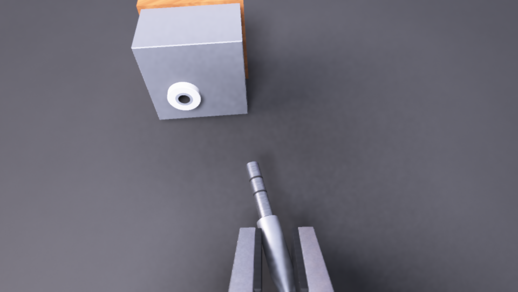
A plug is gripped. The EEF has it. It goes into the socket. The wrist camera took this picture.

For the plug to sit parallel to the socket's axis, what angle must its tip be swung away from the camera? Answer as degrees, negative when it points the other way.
-2

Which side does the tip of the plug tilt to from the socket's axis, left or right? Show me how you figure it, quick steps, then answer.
Tip at (251, 163)
50 mm back along its center line: (280, 267)
If it were straight, that would be at (259, 271)
The difference has a component of 21.4 px right
At about 2.56 px/mm, that's 21.4 / 2.56 = 8.4 mm
Its rear end leans asin(8.4 / 50) = 10° that way, so its tip points left
Answer: Left

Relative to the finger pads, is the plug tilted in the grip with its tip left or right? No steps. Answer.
Left
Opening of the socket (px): (184, 99)
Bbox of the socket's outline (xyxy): [178, 95, 190, 103]
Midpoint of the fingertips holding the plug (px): (276, 241)
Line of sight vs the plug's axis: 56°
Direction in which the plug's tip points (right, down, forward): [-0.24, -0.77, 0.59]
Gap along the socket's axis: 45.1 mm
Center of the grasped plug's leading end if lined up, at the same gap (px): (178, 167)
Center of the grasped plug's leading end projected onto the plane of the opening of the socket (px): (247, 96)
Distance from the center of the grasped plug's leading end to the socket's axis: 34.7 mm
